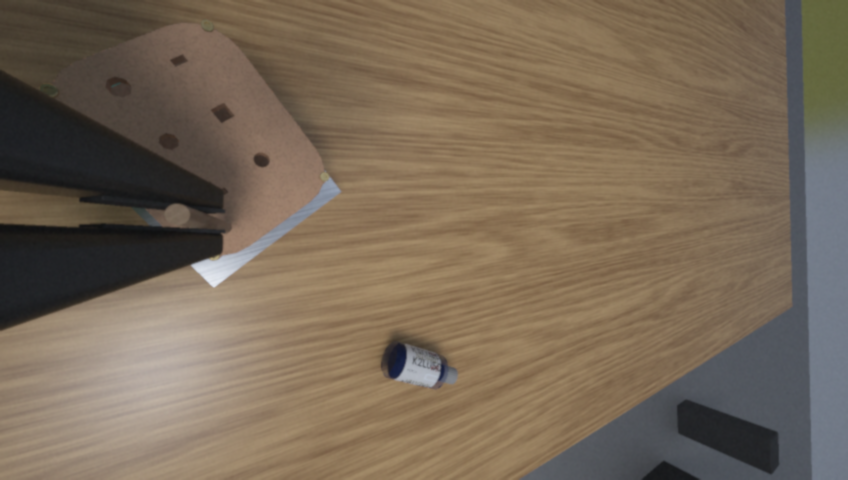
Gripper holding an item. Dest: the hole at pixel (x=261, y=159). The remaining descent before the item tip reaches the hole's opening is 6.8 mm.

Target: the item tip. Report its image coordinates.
(224, 227)

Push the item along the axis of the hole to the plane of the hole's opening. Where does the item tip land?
(225, 228)

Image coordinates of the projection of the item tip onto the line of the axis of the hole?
(262, 156)

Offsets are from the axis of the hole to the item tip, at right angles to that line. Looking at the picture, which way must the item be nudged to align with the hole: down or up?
Up

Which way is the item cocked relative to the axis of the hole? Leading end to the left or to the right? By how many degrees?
9 deg right

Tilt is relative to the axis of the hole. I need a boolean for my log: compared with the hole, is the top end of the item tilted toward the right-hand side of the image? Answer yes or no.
no

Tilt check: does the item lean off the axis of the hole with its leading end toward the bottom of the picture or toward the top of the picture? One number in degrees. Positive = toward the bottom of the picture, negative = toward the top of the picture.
1

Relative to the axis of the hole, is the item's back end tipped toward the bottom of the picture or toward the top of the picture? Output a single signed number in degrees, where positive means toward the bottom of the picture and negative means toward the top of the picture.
-1
